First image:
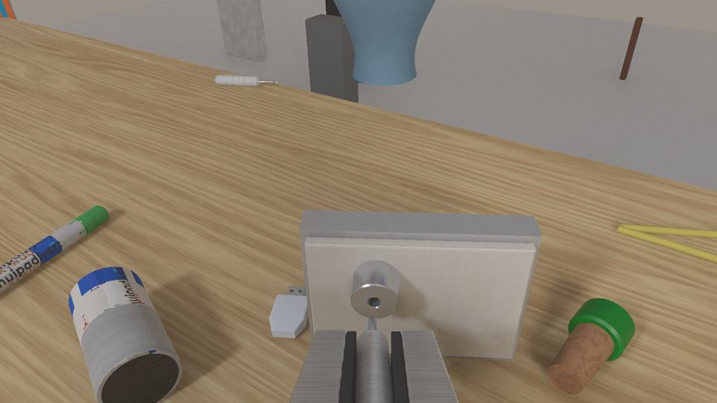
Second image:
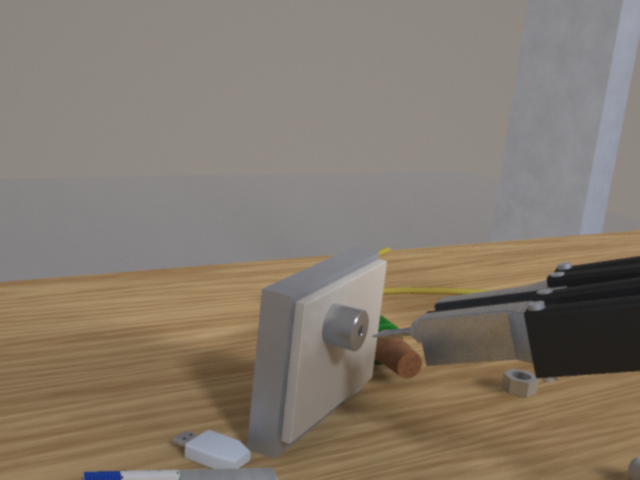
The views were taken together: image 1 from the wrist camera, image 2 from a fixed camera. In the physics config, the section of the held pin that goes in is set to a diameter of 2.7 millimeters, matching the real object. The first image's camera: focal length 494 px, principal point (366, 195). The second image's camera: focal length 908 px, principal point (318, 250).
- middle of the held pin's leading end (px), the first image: (371, 315)
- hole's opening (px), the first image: (374, 302)
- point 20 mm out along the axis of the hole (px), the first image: (370, 357)
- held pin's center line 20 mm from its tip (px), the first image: (372, 352)
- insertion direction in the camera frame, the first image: [0.06, -0.55, 0.83]
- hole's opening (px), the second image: (360, 331)
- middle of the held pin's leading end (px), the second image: (372, 336)
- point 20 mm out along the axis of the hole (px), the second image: (416, 345)
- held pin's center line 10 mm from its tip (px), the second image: (400, 332)
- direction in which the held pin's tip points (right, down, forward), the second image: [-0.90, 0.15, 0.40]
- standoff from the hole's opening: 5 mm
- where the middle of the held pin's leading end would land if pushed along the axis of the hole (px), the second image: (359, 332)
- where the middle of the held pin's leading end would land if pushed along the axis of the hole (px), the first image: (372, 303)
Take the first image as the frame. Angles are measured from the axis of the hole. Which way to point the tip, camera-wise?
Toward the camera.
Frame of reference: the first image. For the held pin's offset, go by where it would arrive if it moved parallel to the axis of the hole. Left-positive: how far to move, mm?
-1 mm
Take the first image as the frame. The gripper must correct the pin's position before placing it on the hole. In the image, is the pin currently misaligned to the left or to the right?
To the left
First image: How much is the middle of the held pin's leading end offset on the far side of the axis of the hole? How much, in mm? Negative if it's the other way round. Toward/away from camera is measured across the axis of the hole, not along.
1
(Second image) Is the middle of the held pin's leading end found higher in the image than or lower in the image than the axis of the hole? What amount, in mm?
1 mm lower
